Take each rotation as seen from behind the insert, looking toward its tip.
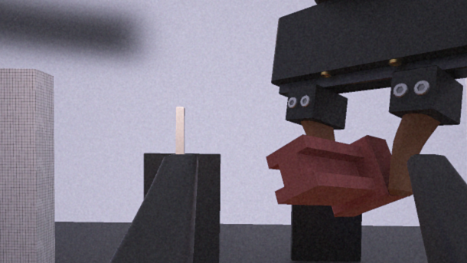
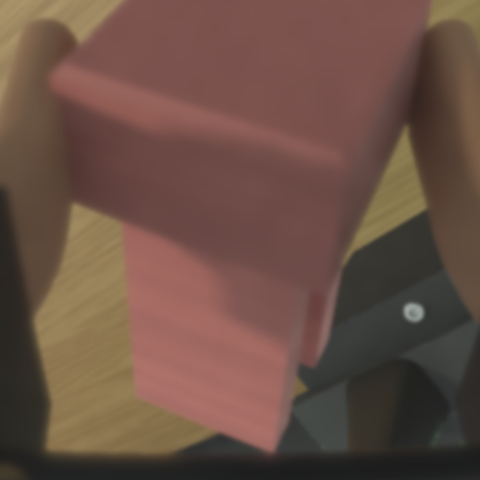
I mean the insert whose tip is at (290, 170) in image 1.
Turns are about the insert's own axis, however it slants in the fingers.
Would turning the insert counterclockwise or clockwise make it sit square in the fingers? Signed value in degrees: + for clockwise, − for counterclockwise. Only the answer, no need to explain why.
-26
